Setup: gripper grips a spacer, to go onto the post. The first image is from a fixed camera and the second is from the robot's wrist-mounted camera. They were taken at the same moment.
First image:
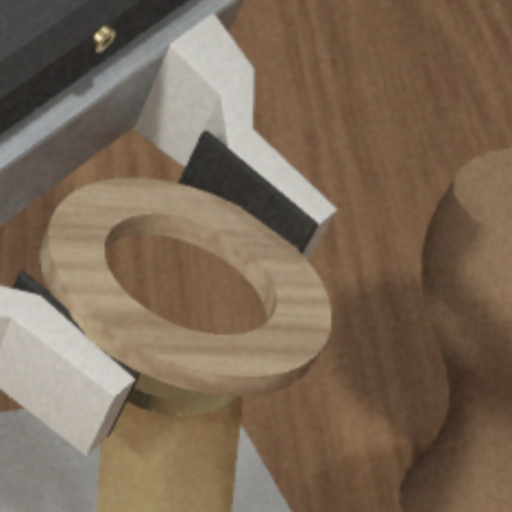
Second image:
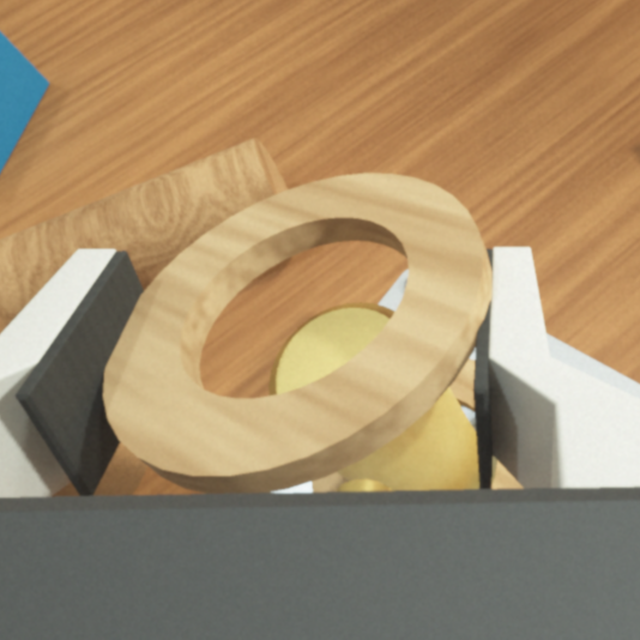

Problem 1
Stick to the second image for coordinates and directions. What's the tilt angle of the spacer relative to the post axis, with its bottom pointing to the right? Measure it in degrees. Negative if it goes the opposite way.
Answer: 8
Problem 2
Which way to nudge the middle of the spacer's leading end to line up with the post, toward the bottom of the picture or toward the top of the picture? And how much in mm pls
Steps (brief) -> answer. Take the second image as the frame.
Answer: Bottom at (310, 321), post at (342, 368)
Gap along the axis ≈ 15.6 mm
Pushed straight on, it lands at (347, 364)
Its miss has a component of 3.9 px toward the top of the picture
Scale that way ≈ 6.11 px/mm
Offset = 3.9 / 6.11 = 0.6 mm
=> Down, 0.6 mm
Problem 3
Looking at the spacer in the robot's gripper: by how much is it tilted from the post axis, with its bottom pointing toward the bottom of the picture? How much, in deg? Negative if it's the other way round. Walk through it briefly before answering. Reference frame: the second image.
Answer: Bottom at (310, 321)
10 mm back along its center line: (275, 271)
If it were straight, that would be at (280, 287)
The difference has a component of 18.6 px toward the top of the picture
At about 7.14 px/mm, that's 18.6 / 7.14 = 2.6 mm
Its top leans asin(2.6 / 10) = 15° that way, so its bottom points toward the bottom of the picture
=> 15
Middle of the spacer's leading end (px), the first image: (181, 293)
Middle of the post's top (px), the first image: (175, 363)
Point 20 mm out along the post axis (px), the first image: (182, 269)
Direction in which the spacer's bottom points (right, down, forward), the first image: [-0.26, 0.72, 0.64]
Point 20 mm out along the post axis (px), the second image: (292, 311)
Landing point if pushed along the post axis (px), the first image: (175, 366)
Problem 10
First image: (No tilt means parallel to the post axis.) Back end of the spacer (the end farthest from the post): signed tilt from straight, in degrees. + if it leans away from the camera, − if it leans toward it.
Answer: -3°
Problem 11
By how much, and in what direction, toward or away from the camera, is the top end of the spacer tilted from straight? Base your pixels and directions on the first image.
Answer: 3° toward the camera
